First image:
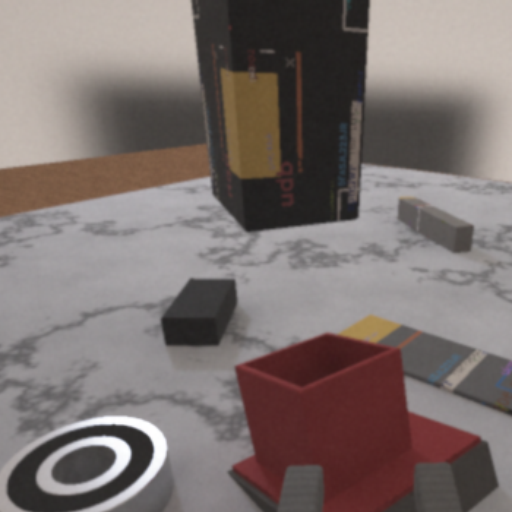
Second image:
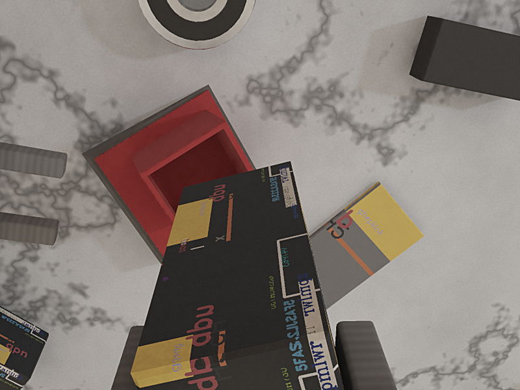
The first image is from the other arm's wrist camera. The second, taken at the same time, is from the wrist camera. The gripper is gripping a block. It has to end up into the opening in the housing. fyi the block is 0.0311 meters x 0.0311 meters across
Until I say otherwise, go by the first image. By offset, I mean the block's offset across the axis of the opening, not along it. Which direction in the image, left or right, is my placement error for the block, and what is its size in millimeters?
Left, 2 mm
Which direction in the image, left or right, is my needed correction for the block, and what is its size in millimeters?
Right, 2 mm
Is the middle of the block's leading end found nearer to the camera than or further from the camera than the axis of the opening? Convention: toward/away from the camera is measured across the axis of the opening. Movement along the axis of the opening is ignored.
Further
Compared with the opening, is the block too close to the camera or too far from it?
Too far
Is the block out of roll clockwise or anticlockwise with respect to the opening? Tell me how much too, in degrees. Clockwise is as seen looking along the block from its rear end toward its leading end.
Clockwise, 13°
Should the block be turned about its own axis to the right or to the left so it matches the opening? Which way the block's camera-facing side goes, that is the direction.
Right
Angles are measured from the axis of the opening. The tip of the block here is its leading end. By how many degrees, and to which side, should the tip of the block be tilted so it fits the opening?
8° to the right
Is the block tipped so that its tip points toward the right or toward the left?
Its tip points toward the left.
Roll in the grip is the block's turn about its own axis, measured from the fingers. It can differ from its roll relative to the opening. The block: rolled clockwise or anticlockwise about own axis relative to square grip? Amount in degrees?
Anticlockwise, 14°
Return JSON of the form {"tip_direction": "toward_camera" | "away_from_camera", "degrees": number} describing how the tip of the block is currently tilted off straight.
{"tip_direction": "away_from_camera", "degrees": 16}
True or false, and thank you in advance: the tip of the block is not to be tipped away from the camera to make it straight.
True
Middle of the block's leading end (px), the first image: [283, 208]
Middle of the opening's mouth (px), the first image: [316, 356]
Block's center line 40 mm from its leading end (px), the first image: [278, 40]
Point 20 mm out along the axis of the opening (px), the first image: [304, 292]
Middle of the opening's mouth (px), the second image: [208, 188]
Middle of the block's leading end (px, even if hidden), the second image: [250, 220]
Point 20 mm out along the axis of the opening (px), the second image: [221, 203]
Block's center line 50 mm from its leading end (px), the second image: [252, 331]
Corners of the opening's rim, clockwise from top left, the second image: [147, 176], [223, 128], [264, 199], [193, 244]
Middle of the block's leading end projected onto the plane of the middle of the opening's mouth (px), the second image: [215, 183]
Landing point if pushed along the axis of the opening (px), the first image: [309, 355]
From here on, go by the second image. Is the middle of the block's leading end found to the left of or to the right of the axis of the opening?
Right
